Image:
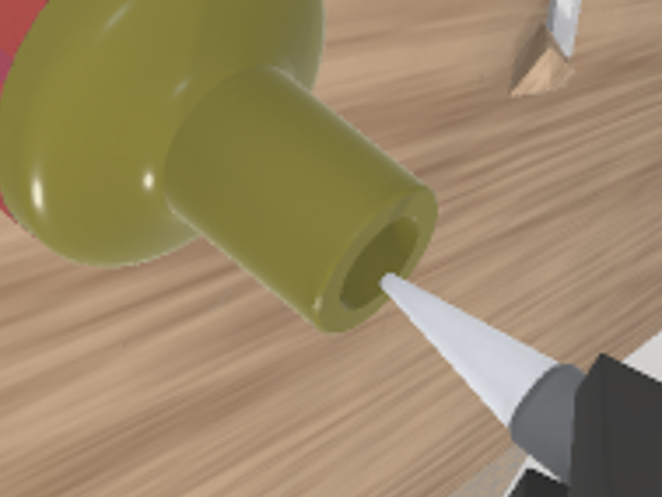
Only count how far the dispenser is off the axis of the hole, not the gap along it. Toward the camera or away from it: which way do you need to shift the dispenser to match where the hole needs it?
Away

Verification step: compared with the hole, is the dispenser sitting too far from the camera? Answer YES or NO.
NO
